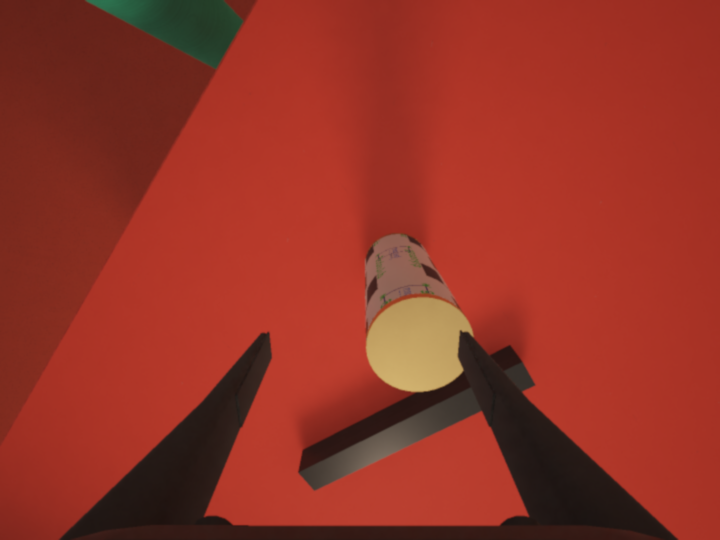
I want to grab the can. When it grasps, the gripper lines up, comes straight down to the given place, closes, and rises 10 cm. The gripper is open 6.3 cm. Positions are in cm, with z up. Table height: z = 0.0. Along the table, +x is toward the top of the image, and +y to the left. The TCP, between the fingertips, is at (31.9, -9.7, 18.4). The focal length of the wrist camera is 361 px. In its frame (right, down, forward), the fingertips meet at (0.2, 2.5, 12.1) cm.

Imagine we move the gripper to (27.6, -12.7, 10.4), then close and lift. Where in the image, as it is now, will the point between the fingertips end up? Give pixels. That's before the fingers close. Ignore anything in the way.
(414, 338)

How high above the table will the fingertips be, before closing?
10.4 cm

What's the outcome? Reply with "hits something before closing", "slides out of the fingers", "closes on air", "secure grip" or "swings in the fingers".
secure grip

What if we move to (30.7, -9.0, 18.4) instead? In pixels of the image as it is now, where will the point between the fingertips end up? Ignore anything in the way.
(342, 374)

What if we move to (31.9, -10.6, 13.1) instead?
(382, 286)

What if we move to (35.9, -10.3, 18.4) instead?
(385, 229)

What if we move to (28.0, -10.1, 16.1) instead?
(373, 396)
